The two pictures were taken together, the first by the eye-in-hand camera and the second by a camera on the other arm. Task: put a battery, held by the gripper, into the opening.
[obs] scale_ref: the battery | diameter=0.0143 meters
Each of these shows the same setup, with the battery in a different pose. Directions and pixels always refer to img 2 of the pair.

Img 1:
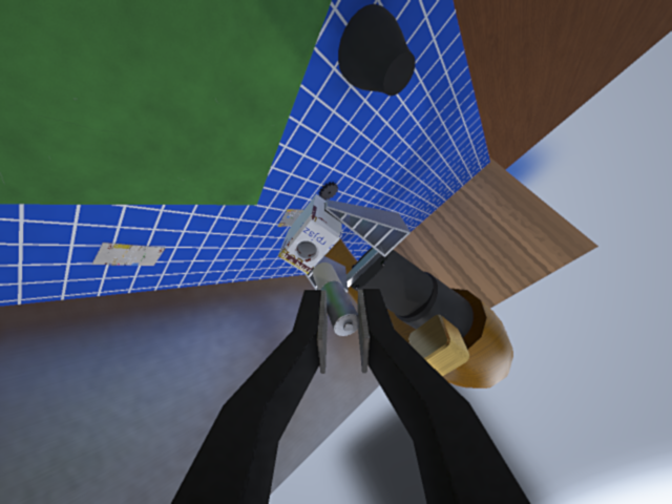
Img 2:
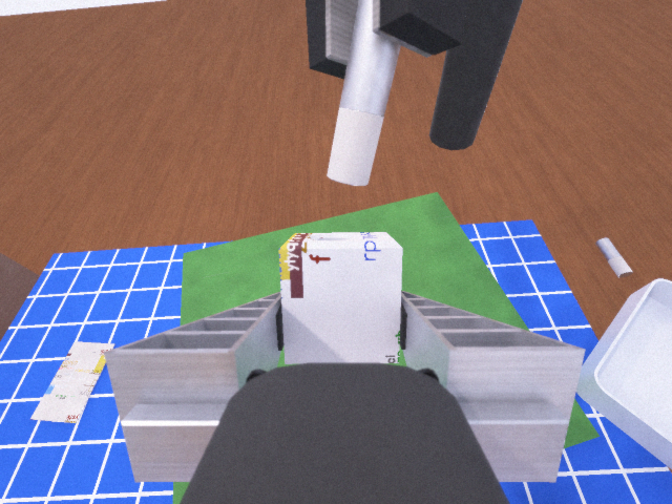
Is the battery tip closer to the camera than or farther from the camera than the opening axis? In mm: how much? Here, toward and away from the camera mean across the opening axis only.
12.2 mm closer
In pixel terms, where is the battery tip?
(347, 180)
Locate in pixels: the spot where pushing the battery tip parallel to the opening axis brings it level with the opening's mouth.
(347, 241)
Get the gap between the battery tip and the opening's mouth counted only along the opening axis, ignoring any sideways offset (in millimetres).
21.2

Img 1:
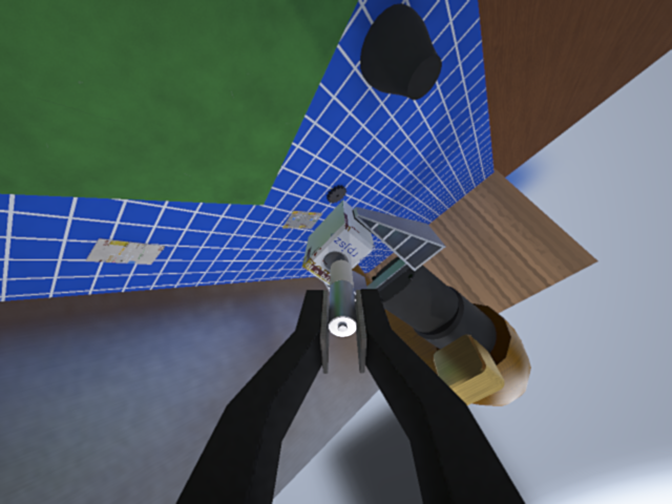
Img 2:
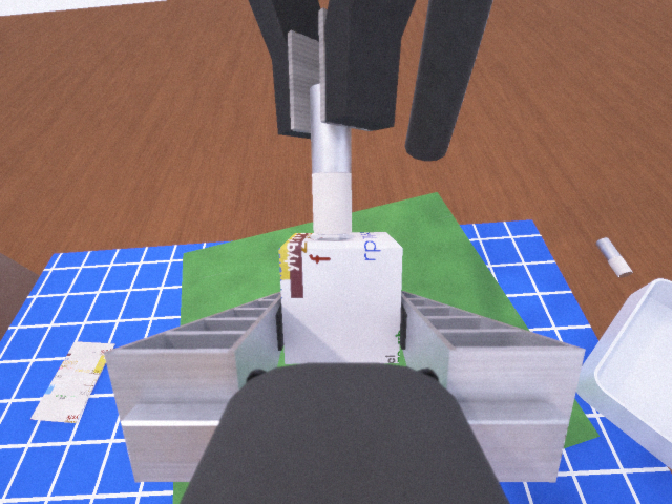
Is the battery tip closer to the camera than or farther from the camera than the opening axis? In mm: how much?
5.5 mm closer
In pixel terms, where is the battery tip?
(332, 232)
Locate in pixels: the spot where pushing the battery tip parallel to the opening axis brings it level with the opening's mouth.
(332, 239)
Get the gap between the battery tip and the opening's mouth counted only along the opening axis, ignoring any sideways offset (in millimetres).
2.4

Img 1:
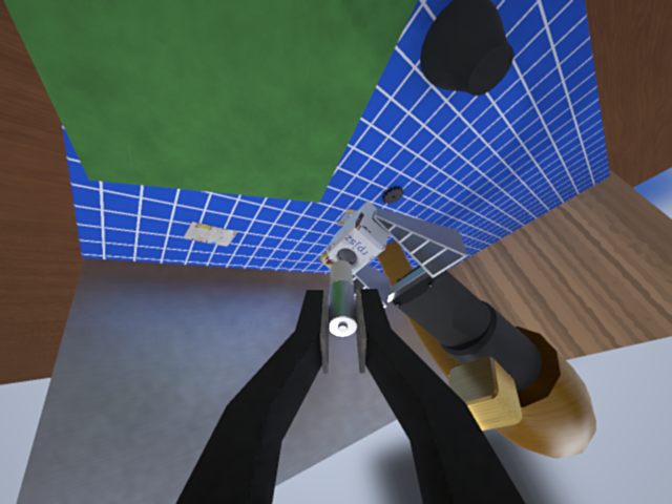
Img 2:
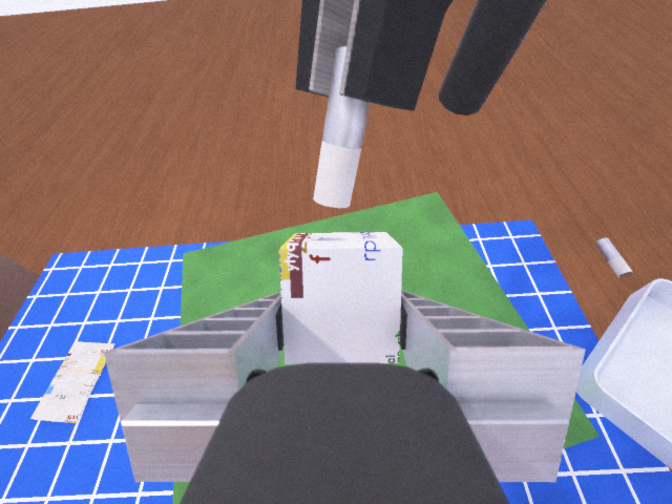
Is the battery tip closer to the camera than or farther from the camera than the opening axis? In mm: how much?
0.0 mm
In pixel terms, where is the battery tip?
(331, 202)
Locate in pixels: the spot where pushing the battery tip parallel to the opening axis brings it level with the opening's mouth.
(332, 236)
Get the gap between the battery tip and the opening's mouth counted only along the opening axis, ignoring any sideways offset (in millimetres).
13.4

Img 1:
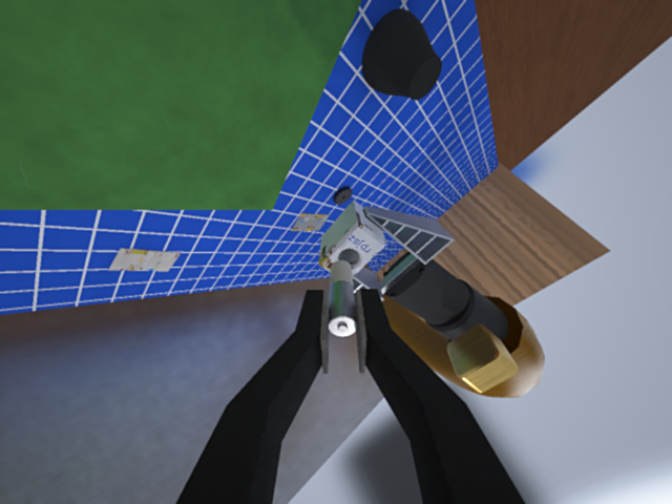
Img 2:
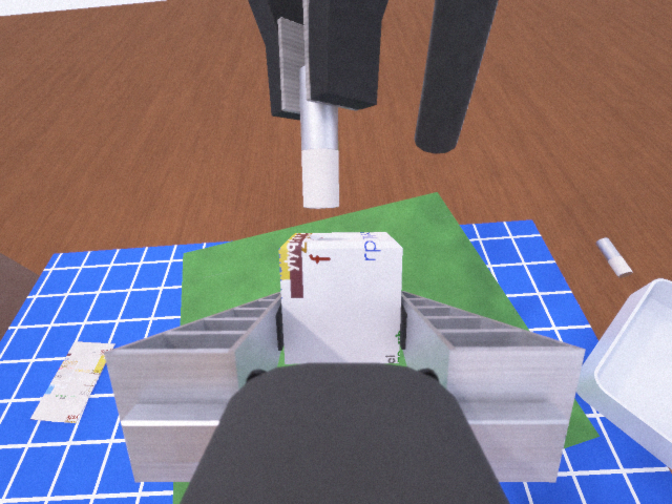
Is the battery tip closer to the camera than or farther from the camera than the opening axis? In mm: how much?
4.3 mm farther
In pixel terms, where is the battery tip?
(321, 207)
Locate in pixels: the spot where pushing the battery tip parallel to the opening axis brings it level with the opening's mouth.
(322, 235)
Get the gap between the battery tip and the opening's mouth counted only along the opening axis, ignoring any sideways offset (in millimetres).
11.4

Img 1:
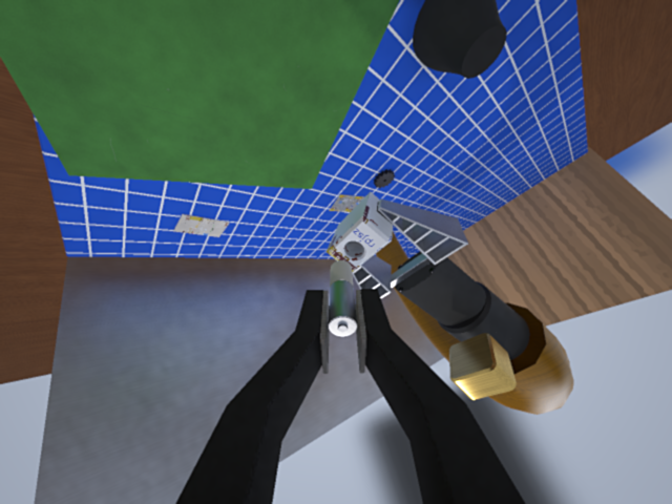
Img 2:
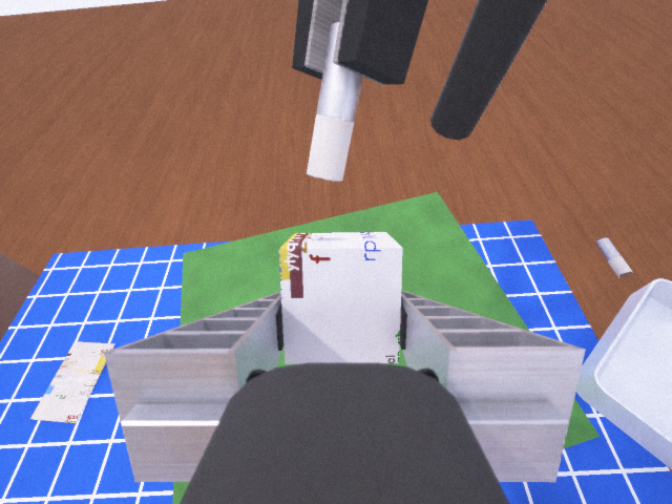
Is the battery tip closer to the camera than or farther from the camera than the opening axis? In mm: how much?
4.0 mm farther
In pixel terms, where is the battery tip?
(324, 177)
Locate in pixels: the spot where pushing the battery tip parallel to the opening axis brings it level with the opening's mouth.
(325, 235)
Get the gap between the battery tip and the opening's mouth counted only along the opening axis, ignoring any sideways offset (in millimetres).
23.0
